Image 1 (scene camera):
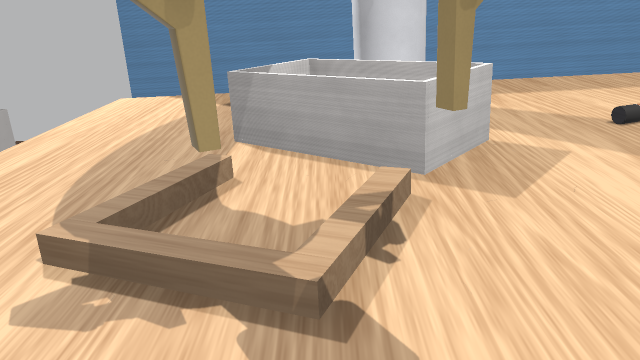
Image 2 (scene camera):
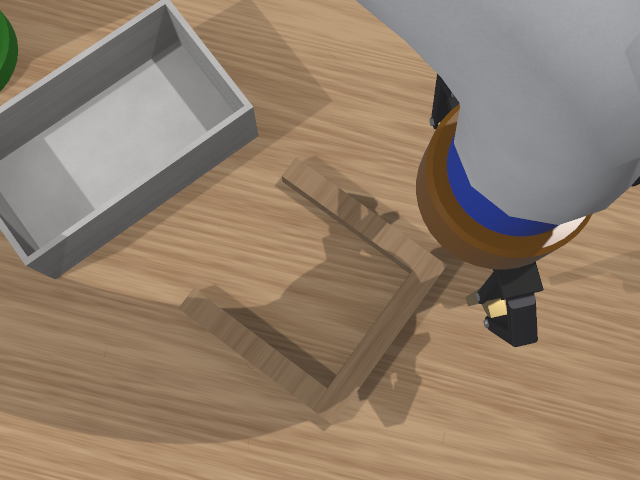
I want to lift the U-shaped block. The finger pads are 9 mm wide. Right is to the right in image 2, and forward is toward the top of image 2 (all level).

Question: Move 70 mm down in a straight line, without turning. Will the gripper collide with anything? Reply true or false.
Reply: true
